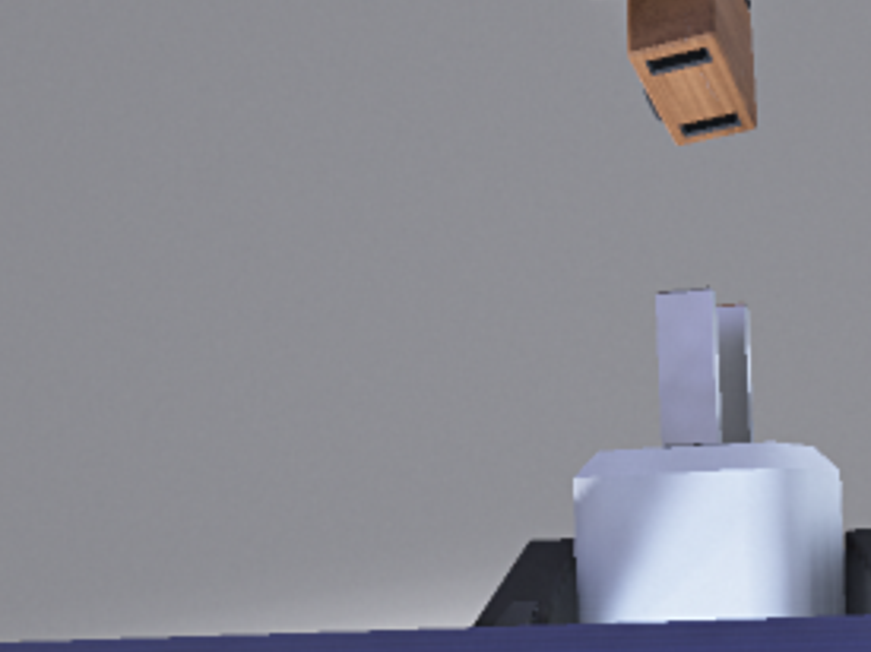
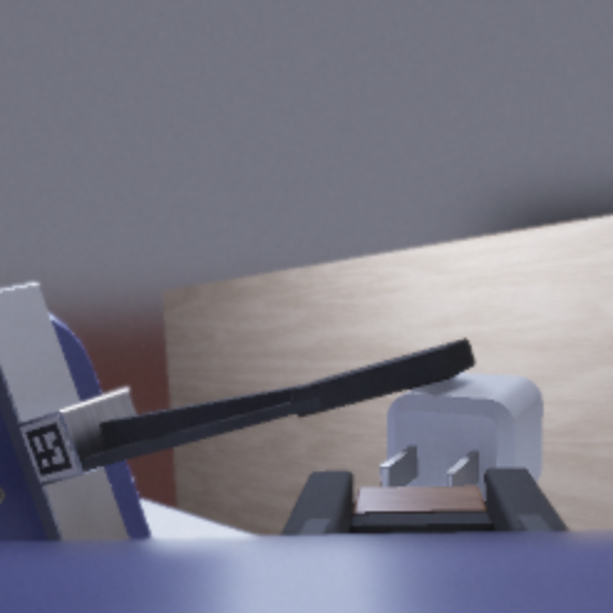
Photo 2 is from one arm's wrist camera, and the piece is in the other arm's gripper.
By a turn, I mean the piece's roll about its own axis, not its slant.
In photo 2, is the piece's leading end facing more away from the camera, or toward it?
Toward

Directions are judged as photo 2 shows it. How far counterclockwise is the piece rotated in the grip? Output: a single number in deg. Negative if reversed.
-18

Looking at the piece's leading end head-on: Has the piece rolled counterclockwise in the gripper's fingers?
No

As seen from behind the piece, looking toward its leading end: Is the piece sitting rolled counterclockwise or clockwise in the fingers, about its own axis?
Counterclockwise
